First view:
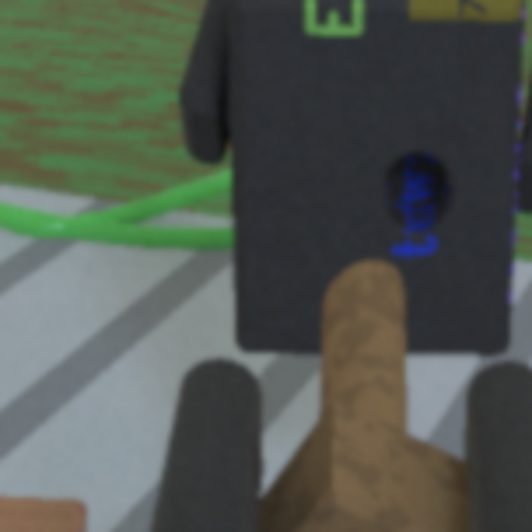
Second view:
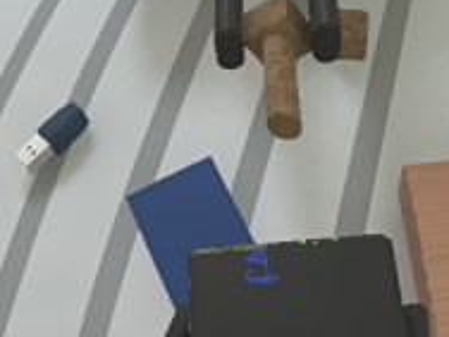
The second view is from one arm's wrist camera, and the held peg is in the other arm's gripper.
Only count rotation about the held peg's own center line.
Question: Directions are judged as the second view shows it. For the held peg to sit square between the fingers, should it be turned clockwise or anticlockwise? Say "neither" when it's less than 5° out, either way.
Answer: Clockwise
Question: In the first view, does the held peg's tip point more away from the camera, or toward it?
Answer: Away
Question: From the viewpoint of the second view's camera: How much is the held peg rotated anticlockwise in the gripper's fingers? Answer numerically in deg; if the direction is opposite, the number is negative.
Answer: 31
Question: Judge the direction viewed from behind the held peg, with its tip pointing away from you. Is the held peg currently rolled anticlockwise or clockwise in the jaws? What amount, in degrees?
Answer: 31° clockwise
